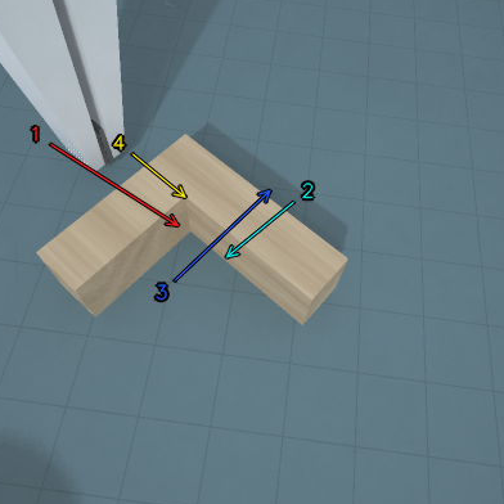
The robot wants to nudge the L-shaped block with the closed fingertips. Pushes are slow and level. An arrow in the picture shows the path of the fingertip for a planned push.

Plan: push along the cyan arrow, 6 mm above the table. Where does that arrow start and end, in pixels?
From [293, 202] to [227, 256]

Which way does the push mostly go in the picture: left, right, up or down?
left

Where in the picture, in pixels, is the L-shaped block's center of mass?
[197, 232]

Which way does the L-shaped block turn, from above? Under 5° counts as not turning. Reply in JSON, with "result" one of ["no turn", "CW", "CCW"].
{"result": "CW"}
